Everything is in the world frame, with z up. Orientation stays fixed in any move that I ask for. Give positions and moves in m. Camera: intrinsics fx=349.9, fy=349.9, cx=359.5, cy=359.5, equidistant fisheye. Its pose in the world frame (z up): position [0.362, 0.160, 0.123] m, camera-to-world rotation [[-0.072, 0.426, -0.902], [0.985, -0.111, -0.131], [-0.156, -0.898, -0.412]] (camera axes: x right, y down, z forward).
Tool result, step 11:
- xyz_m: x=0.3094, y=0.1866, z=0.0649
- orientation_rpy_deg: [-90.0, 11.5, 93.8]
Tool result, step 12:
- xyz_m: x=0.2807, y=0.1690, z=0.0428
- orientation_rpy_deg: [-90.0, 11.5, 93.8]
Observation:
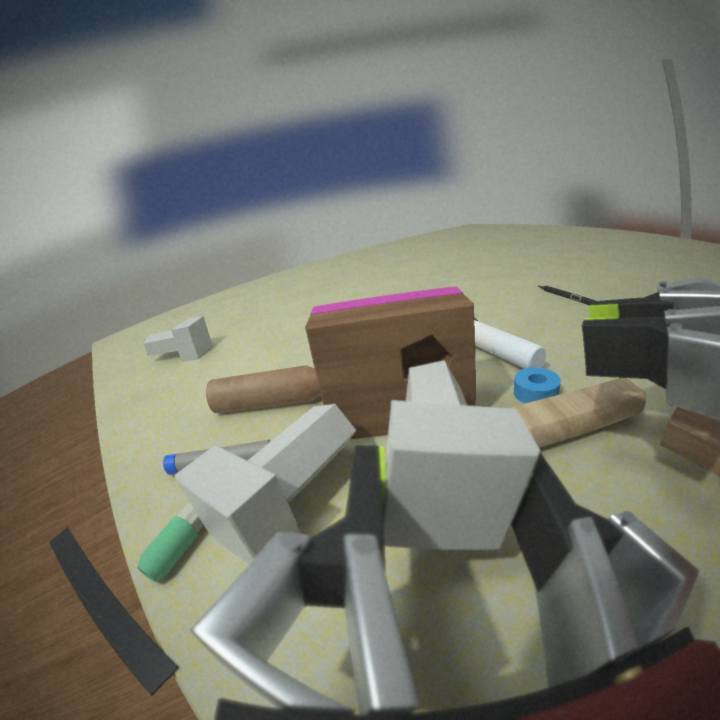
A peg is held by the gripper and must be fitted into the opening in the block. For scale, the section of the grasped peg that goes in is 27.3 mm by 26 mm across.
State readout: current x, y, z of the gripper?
x=0.2807, y=0.1690, z=0.0428
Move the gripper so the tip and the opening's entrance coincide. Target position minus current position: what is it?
x=-0.0151, y=-0.0011, z=0.0056
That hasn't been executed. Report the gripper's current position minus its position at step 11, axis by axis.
x=-0.0287, y=-0.0176, z=-0.0221
